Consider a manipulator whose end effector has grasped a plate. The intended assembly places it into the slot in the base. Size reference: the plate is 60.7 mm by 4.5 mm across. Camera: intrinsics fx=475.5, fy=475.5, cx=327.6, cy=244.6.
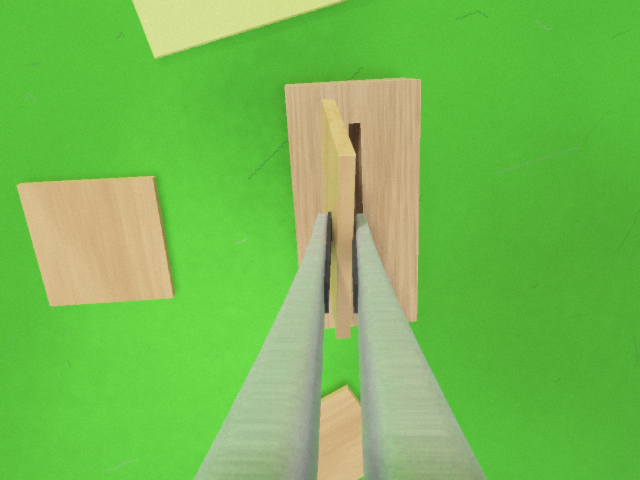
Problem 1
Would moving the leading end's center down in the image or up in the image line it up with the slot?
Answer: Down
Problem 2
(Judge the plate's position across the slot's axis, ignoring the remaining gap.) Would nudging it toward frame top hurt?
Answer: Yes
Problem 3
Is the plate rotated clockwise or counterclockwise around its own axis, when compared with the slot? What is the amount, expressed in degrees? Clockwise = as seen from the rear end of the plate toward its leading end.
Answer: 2 degrees clockwise
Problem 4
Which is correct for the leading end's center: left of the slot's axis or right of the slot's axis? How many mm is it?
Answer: 12 mm left
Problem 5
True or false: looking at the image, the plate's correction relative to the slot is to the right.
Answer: True
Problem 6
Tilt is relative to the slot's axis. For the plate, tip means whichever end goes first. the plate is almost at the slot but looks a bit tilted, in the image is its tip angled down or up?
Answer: its tip is angled up.
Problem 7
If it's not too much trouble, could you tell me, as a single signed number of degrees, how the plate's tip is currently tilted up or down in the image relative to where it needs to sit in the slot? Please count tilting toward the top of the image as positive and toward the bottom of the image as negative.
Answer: +10°
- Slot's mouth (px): (356, 198)
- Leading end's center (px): (327, 177)
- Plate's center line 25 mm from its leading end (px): (333, 204)
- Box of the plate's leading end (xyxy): [321, 99, 334, 244]
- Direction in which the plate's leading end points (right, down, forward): [-0.08, -0.50, 0.86]
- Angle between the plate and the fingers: 6 degrees
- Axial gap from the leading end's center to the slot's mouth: 5 mm
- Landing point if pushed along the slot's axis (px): (327, 174)
